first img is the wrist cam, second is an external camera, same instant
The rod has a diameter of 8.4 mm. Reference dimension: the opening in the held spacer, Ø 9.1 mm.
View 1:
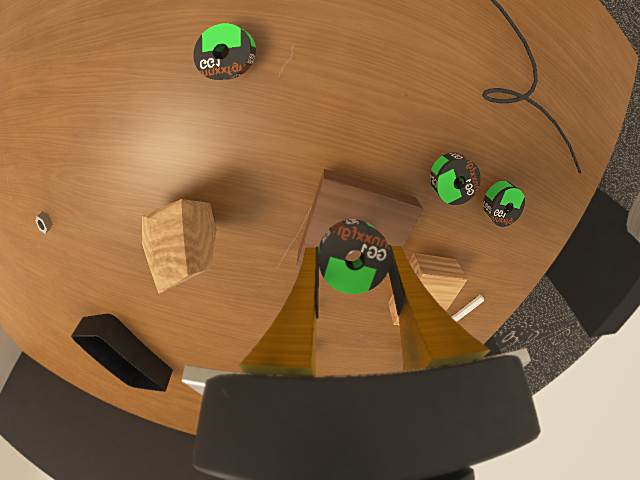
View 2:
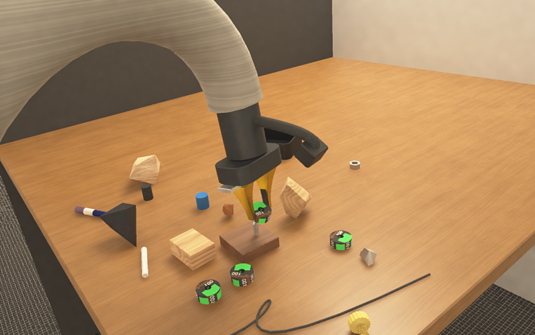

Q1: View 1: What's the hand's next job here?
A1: Tilt the held spacer's rear end 4 degrees left and 21 degrees away from the camera, pivoting on its leading end. Shift the held spacer 0.13 cm left and 0.87 cm away from the camera. Then push it straight on.
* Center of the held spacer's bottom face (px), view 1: [351, 252]
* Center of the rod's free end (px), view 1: [348, 250]
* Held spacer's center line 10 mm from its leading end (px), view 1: [354, 258]
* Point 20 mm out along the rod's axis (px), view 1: [352, 275]
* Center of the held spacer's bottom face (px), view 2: [259, 215]
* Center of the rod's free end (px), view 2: [255, 222]
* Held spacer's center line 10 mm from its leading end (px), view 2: [260, 210]
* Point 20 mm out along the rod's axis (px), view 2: [253, 210]
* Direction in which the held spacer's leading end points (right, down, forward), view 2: [-0.20, 0.76, 0.61]
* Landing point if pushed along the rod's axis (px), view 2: [259, 223]
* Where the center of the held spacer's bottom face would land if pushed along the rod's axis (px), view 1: [349, 236]
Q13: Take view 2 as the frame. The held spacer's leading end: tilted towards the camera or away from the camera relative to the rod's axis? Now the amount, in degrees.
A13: Away, 15 degrees
